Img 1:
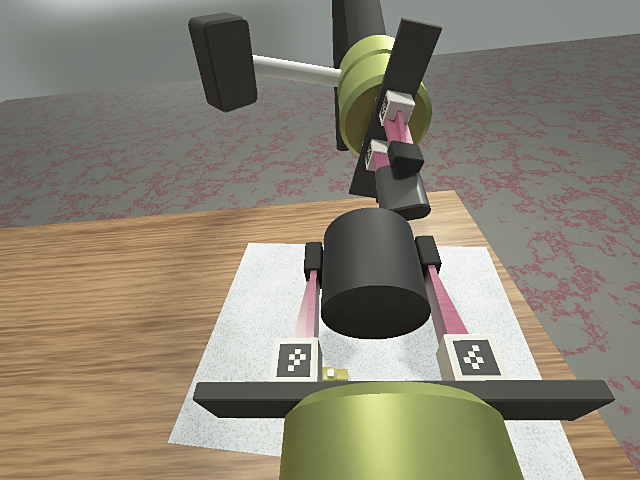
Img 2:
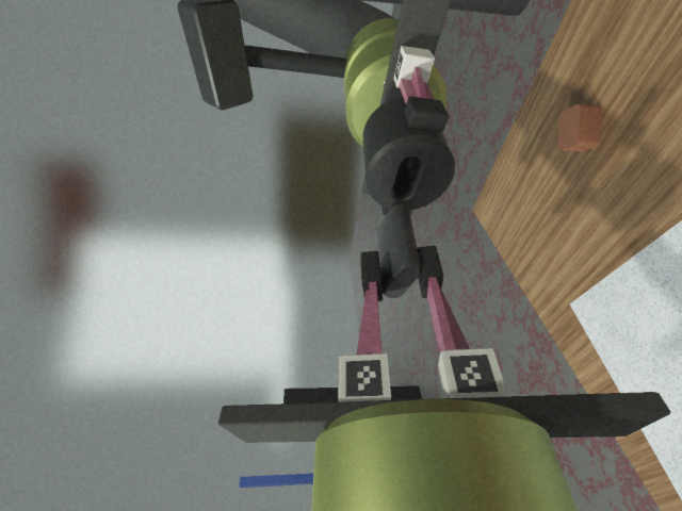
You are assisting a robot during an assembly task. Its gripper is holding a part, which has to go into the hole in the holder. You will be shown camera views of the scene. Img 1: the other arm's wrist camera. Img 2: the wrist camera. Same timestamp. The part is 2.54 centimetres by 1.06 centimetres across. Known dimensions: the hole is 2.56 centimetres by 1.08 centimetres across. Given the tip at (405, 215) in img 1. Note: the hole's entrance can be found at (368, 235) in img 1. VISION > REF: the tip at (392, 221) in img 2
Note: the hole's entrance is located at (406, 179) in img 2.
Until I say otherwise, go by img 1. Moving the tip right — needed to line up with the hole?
No

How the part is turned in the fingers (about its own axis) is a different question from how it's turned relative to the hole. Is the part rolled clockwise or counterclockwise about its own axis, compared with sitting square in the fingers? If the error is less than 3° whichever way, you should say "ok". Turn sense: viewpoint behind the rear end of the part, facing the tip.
Clockwise

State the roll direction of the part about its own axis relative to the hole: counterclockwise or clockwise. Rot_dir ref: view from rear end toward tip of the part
Clockwise

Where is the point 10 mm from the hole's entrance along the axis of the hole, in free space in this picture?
(366, 221)

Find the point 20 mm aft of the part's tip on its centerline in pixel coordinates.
(400, 191)

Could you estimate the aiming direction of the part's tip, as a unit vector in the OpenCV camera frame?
[-0.06, 0.73, -0.68]

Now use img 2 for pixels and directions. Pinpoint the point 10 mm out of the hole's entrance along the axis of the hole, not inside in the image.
(409, 191)

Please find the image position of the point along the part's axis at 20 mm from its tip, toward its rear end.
(396, 249)

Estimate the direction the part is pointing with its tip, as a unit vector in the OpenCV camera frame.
[0.02, -0.74, 0.67]

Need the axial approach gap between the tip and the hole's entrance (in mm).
10

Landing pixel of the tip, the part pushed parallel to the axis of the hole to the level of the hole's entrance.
(390, 209)

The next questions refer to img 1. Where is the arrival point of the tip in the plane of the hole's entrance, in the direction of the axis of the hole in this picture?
(408, 228)
